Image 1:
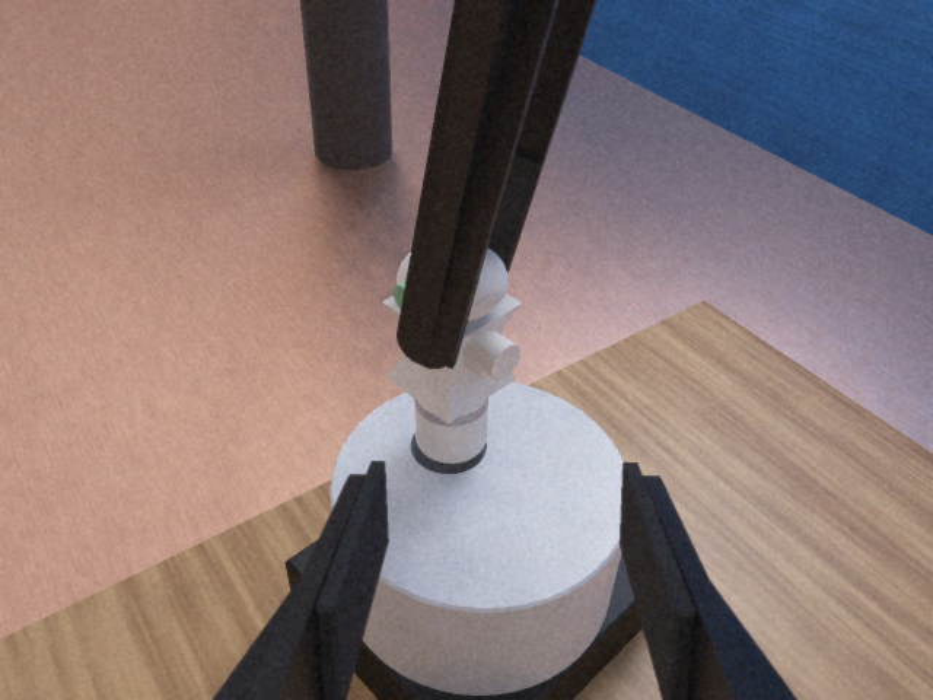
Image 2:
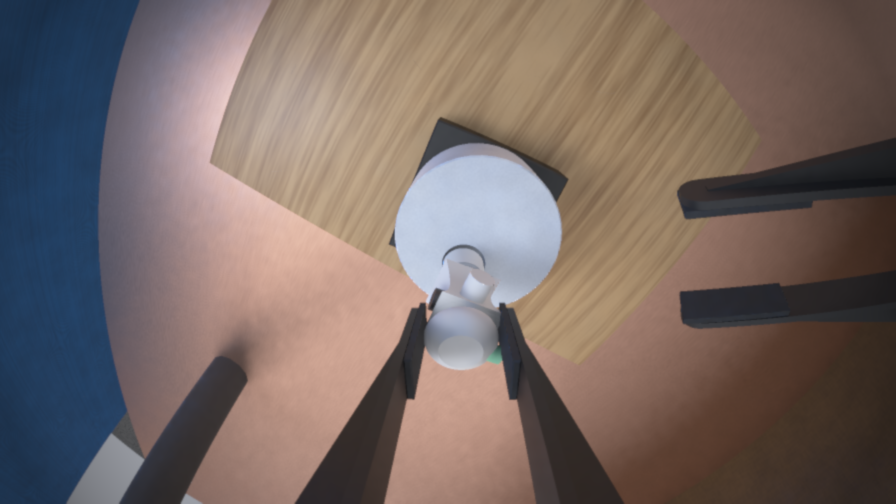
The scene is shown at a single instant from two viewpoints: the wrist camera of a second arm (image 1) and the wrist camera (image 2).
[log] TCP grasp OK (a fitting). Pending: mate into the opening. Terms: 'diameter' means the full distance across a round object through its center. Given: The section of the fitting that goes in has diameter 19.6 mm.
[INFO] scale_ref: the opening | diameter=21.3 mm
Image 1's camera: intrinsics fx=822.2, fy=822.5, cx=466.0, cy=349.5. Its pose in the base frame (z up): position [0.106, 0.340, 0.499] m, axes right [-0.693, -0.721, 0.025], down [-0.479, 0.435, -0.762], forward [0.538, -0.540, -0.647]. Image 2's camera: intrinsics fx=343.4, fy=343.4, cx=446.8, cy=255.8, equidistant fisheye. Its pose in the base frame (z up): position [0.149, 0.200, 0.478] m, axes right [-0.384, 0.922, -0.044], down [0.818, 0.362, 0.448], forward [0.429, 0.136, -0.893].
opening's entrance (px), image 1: x=448, y=445
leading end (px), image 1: x=451, y=438
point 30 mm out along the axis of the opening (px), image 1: x=449, y=364
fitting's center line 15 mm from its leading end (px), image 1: x=451, y=398
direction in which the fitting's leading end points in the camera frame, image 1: [-0.02, 0.77, 0.64]
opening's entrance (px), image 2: x=463, y=264
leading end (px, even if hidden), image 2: x=463, y=265
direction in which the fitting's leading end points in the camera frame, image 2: [0.05, -0.46, 0.89]
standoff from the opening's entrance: 2.8 mm
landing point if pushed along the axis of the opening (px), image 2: x=463, y=263
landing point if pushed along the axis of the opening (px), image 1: x=451, y=445

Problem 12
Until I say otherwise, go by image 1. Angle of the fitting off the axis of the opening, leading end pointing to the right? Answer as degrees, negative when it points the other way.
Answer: 0
